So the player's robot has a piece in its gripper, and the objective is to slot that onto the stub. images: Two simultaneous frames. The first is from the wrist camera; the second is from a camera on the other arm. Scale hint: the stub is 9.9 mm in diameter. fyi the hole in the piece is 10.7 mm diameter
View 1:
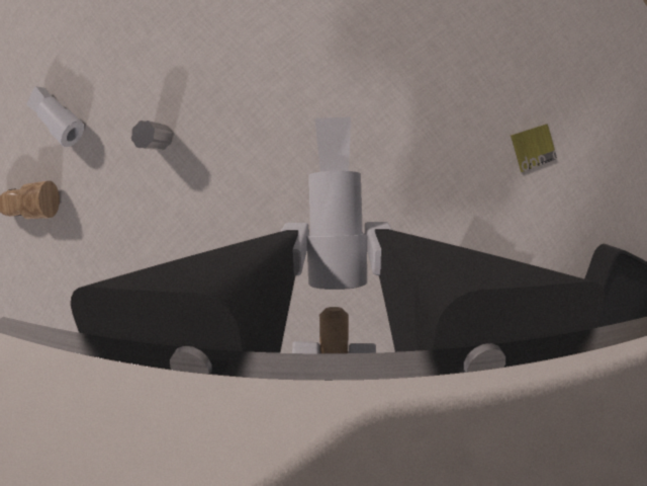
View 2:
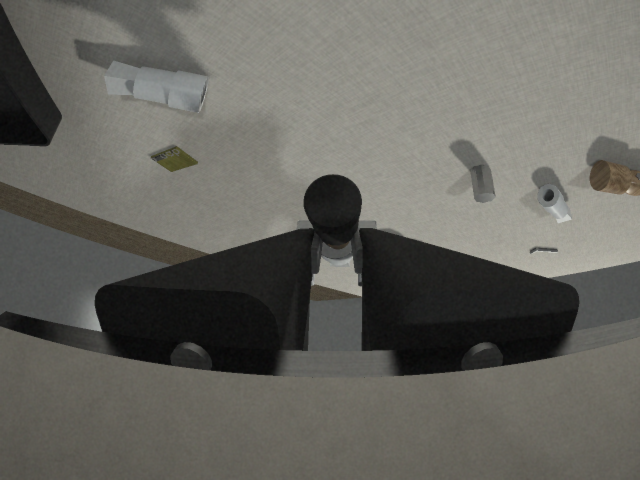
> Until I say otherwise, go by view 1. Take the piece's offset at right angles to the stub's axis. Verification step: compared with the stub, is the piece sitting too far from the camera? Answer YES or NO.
YES
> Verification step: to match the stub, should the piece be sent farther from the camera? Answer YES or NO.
NO
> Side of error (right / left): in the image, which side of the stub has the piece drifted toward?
Right
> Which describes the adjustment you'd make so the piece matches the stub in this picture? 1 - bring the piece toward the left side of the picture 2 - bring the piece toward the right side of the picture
1
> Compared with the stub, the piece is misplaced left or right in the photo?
Right
